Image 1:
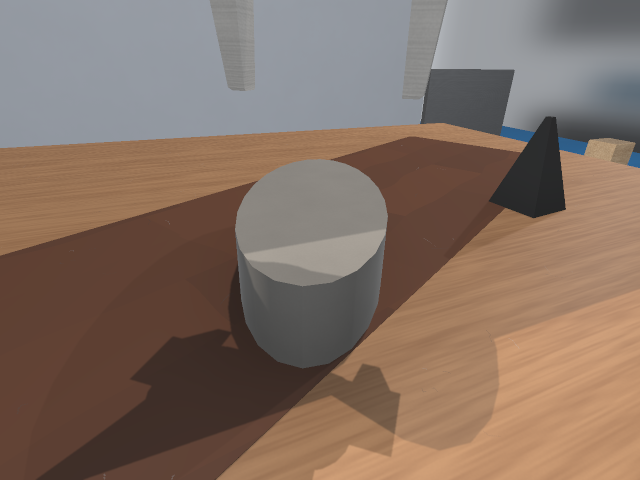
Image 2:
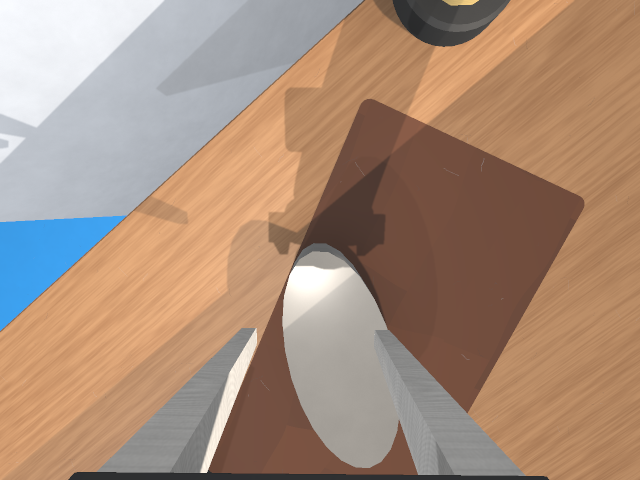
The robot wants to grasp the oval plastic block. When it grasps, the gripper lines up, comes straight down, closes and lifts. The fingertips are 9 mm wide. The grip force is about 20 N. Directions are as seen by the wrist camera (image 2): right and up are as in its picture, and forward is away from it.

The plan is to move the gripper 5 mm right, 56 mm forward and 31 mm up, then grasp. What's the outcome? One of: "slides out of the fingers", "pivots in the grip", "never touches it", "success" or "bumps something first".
never touches it

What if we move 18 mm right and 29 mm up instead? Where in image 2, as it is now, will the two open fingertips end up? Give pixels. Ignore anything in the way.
[293, 276] and [410, 278]

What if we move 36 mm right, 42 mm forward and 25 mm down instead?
[327, 349] and [414, 350]
